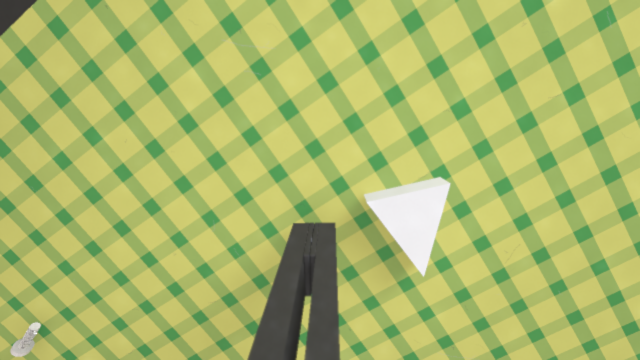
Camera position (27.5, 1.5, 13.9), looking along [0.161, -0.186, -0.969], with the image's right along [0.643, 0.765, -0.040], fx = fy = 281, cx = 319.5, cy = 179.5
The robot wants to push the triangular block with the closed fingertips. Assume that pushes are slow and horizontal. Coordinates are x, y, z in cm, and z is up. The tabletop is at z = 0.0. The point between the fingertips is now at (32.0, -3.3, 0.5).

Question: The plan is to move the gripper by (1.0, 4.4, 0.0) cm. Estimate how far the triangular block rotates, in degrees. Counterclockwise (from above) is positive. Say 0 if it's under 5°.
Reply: -37
